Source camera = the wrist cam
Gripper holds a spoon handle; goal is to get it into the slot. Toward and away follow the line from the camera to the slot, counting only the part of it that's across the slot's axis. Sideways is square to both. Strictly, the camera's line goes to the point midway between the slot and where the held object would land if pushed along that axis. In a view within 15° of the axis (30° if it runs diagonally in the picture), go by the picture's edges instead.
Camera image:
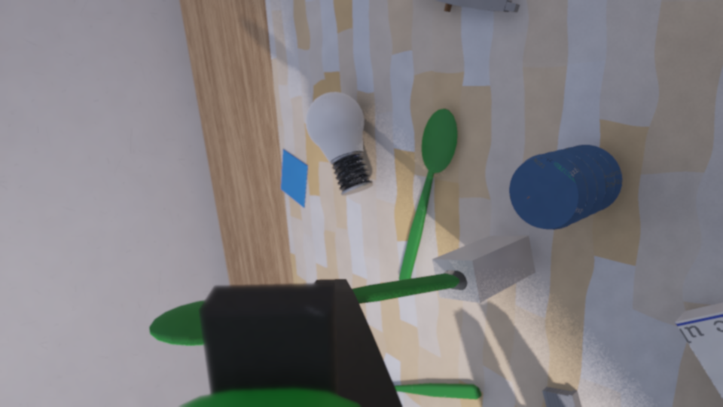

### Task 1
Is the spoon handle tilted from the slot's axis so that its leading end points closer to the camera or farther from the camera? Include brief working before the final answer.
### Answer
If it were straight, the spoon handle would be seen about 44° from end-on
It's seen about 48° from end-on
Its tail end leans 48 - 44 = 4° farther from the camera, so its leading end points closer to the camera
So: closer

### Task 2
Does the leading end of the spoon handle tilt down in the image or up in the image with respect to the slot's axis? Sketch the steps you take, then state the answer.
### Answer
Leading end at (455, 279)
50 mm back along its center line: (369, 293)
If it were straight, that would be at (379, 314)
The difference has a component of 23.7 px up in the image
At about 2.39 px/mm, that's 23.7 / 2.39 = 9.9 mm
Its tail end leans asin(9.9 / 50) = 11° that way, so its leading end points down in the image
So: down

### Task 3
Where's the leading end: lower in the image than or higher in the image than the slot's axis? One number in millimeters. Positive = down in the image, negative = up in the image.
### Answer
-0.2

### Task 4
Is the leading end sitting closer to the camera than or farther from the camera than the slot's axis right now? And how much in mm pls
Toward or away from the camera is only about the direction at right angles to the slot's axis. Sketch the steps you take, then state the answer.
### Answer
Leading end at (455, 279), slot at (454, 280)
Gap along the axis ≈ 2.5 mm
Pushed straight in, it lands at (458, 277)
Its miss has a component of 4.2 px closer to the camera
Scale that way ≈ 1.44 px/mm
Offset = 4.2 / 1.44 = 2.9 mm
So: closer, 2.9 mm

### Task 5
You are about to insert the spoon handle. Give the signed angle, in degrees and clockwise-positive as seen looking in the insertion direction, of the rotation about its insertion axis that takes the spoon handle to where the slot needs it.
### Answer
-21°

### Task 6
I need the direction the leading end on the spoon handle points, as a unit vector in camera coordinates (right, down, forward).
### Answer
[0.86, -0.03, 0.51]
